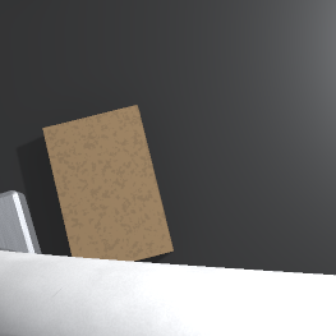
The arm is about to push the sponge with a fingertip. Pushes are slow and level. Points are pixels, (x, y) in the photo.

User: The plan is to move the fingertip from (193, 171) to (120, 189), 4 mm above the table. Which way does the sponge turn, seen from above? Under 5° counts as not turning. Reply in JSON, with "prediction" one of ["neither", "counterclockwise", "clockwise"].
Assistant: {"prediction": "neither"}

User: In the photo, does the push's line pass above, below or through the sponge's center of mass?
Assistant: Through it

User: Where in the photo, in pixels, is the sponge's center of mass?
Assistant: (109, 190)
